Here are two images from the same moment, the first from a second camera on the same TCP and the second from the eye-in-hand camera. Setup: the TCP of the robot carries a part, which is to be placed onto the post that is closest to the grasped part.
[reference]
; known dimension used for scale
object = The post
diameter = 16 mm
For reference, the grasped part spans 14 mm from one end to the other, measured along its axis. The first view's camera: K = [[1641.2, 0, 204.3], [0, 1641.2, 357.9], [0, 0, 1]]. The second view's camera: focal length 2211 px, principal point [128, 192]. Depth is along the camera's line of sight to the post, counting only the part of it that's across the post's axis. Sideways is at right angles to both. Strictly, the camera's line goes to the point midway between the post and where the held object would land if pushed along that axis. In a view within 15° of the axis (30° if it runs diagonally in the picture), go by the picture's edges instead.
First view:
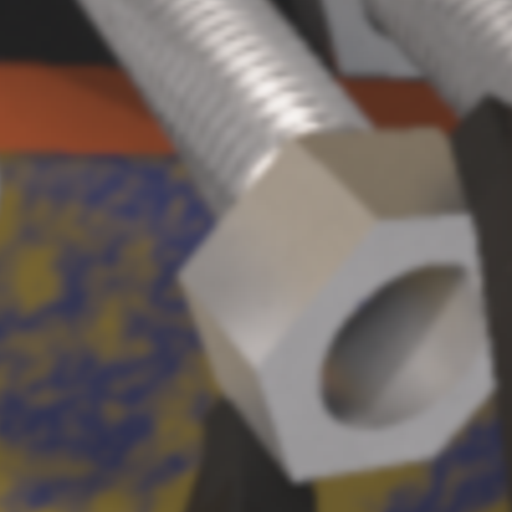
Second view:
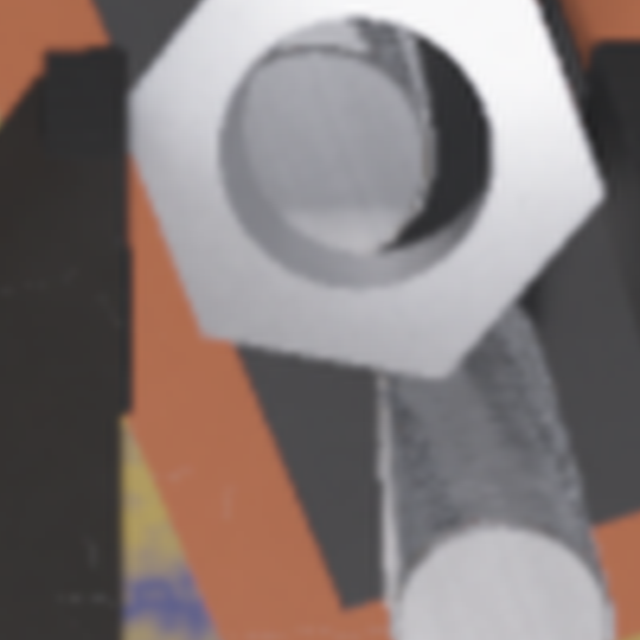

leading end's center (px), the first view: [323, 258]
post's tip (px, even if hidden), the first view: [317, 206]
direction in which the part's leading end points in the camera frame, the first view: [-0.46, -0.58, 0.67]
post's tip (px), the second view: [315, 158]
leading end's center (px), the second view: [370, 127]
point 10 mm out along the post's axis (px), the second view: [314, 193]
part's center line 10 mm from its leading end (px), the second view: [359, 145]
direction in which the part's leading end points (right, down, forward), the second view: [0.17, -0.14, 0.98]
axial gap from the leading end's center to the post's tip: 0.2 cm
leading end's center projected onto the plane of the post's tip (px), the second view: [369, 121]
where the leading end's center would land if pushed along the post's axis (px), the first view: [314, 246]

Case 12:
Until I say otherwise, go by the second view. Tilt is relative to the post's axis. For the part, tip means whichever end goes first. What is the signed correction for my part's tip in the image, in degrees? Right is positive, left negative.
-4°

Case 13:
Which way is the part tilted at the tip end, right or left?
Right

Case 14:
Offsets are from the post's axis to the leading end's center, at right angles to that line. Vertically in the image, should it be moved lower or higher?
Lower

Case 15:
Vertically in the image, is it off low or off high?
High

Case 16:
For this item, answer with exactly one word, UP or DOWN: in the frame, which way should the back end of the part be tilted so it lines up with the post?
DOWN
